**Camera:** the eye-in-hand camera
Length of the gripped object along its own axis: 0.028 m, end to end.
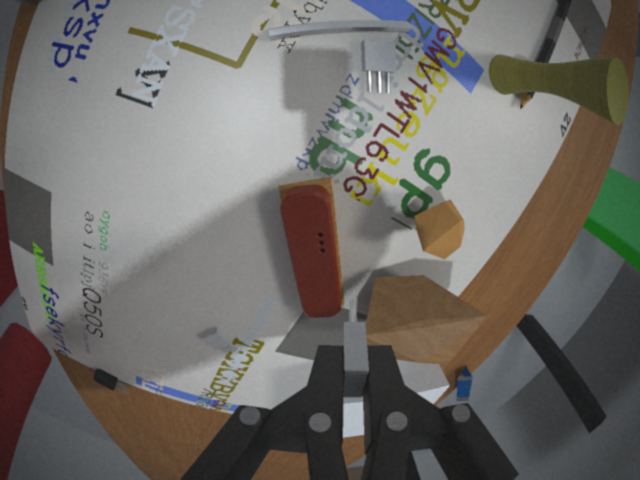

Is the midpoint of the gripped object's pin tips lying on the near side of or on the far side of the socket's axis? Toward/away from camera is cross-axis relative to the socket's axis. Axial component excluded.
near side

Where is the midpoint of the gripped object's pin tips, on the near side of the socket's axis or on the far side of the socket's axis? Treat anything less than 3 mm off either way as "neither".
near side

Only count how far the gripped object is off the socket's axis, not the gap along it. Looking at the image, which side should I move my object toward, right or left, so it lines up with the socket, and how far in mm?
Left, 13.3 mm

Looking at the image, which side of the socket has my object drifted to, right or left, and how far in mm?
Right, 13.3 mm

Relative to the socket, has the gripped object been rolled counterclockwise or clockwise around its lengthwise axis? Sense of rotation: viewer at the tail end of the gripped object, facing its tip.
clockwise

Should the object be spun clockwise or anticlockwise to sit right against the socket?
anticlockwise

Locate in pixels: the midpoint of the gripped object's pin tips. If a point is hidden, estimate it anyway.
[351, 312]

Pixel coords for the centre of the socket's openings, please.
[321, 243]

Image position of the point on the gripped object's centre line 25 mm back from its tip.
[353, 376]

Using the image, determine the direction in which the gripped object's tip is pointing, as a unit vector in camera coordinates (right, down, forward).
[0.07, -0.54, 0.84]

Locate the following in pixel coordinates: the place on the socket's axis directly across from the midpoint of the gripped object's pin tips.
[312, 331]

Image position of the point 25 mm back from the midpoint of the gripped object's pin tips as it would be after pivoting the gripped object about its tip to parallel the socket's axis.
[353, 376]

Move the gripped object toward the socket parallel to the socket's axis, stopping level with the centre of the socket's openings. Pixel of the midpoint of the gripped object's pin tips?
[346, 225]
